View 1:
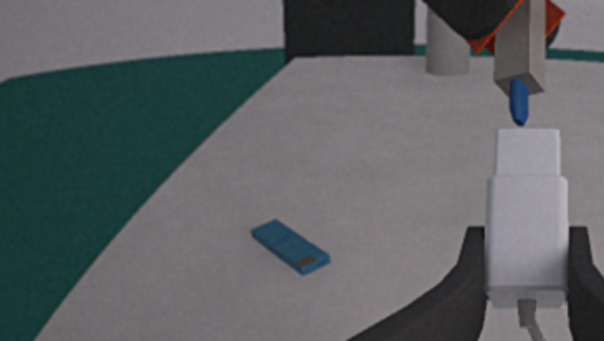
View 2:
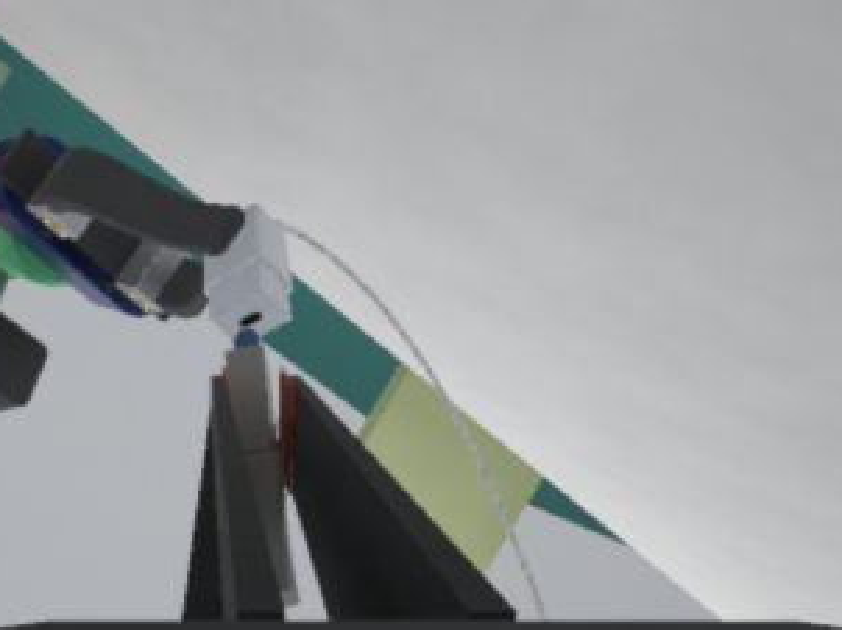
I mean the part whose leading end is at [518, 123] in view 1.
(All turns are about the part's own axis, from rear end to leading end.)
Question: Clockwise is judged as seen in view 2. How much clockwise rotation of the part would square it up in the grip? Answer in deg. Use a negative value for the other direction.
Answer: 15.6
